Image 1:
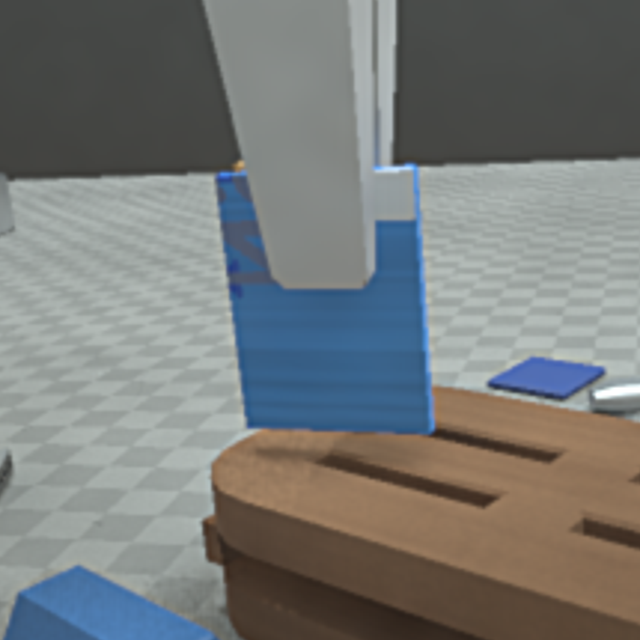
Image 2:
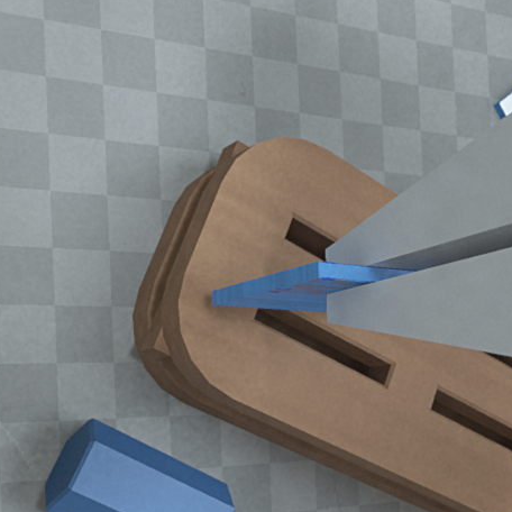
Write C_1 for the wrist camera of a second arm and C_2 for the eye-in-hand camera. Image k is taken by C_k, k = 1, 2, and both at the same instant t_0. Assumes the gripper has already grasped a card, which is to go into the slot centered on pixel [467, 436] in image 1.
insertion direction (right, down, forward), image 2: [-0.55, 0.04, 0.83]

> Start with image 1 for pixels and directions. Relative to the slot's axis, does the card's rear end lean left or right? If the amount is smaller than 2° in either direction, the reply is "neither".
neither
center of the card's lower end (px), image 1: (338, 429)
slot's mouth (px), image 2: (355, 264)
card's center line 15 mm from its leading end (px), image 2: (334, 292)
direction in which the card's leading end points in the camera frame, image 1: [0.07, 0.94, 0.32]
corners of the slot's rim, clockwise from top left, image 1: (379, 424), (397, 414), (563, 450), (547, 461)
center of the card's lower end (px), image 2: (285, 303)
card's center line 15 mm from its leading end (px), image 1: (327, 313)
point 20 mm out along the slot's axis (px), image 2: (426, 244)
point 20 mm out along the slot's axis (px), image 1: (460, 284)

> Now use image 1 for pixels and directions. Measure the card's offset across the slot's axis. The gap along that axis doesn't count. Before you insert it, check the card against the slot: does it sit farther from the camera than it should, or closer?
Closer
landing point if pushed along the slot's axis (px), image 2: (275, 305)
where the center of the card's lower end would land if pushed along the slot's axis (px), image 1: (340, 454)

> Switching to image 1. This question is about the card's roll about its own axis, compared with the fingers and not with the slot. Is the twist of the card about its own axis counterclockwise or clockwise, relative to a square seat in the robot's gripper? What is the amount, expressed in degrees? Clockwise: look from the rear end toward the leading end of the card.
clockwise, 1°

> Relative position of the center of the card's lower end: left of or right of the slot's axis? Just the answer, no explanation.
left

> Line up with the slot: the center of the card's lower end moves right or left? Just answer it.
right

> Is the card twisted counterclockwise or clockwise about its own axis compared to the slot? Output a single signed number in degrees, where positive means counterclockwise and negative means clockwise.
23

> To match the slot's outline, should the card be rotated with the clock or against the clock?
with
